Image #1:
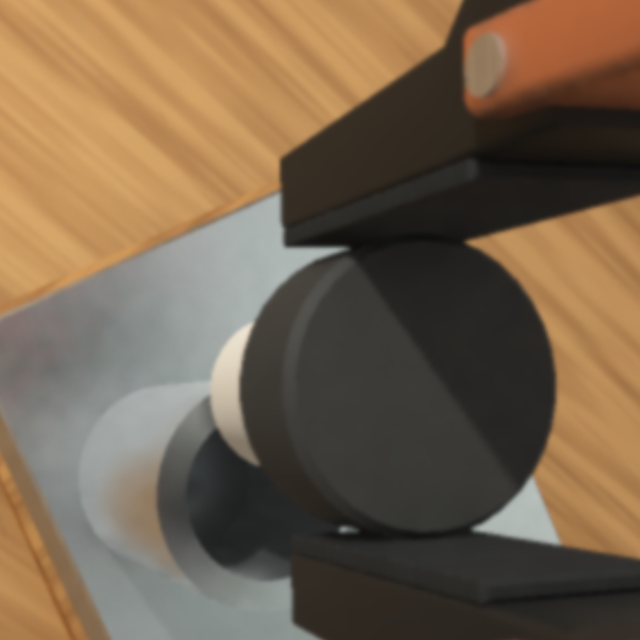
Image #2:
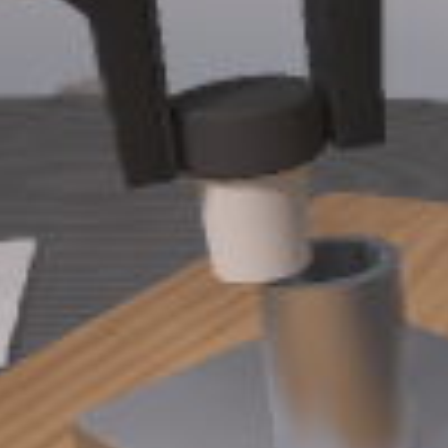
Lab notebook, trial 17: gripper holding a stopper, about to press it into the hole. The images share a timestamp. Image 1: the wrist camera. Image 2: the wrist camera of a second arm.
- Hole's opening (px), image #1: (268, 494)
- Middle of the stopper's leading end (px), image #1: (282, 393)
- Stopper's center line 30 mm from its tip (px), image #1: (393, 388)
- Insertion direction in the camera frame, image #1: [-0.27, 0.01, 0.96]
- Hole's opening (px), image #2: (326, 260)
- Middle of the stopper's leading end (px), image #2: (262, 264)
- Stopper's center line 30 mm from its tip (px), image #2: (245, 127)
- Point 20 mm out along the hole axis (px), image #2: (317, 171)
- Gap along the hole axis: 1.3 mm
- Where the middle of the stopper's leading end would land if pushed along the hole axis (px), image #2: (262, 270)
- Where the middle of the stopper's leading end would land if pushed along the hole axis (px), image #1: (278, 393)
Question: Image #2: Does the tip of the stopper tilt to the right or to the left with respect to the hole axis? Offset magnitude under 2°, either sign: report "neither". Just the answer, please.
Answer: neither
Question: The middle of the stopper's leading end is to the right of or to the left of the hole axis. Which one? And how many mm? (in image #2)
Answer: Left, 13.7 mm
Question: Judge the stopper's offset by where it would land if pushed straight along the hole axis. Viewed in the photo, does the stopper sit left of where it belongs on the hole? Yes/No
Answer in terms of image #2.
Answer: Yes
